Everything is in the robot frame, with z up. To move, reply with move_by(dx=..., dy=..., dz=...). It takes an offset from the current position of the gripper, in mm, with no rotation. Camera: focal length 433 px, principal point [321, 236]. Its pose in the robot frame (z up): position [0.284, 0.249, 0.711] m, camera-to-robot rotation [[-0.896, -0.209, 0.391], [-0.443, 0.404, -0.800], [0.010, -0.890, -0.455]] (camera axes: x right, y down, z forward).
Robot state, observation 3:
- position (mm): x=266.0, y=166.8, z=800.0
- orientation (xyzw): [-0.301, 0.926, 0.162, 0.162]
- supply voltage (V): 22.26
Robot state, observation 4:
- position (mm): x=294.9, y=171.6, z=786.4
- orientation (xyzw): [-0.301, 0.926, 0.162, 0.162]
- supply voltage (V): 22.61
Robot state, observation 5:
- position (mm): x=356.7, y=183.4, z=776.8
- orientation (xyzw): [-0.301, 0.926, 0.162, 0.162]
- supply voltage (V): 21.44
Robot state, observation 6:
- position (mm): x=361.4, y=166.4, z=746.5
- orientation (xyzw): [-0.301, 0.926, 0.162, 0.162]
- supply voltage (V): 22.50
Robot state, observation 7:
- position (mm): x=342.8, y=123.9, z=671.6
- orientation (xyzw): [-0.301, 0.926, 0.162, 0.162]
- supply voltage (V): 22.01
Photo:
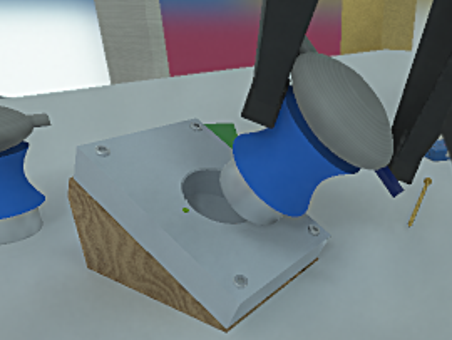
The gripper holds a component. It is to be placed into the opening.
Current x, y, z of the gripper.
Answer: x=342.8, y=123.9, z=671.6
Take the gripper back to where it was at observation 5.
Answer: move_by(dx=13.9, dy=59.5, dz=105.2)
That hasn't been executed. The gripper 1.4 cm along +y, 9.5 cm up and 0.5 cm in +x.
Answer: move_by(dx=5.0, dy=14.0, dz=95.0)
